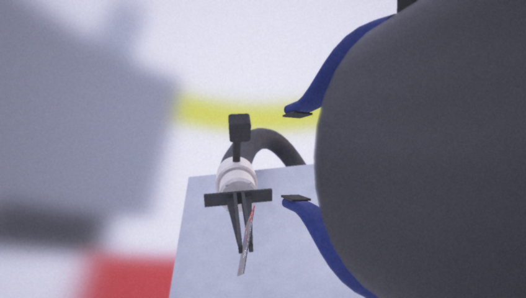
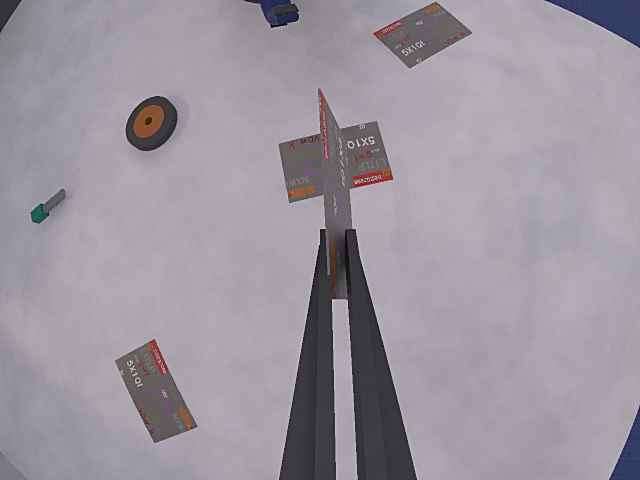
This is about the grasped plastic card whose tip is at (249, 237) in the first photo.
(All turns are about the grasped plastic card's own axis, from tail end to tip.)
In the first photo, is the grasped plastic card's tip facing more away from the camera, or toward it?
Toward

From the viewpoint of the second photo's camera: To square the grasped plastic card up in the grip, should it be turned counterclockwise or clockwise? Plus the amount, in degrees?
Clockwise, 15 deg

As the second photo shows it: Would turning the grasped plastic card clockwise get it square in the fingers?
Yes

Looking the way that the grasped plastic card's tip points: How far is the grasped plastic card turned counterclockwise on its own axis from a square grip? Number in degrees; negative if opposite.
+15

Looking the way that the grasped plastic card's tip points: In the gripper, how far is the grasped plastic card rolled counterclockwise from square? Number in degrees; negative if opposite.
+15
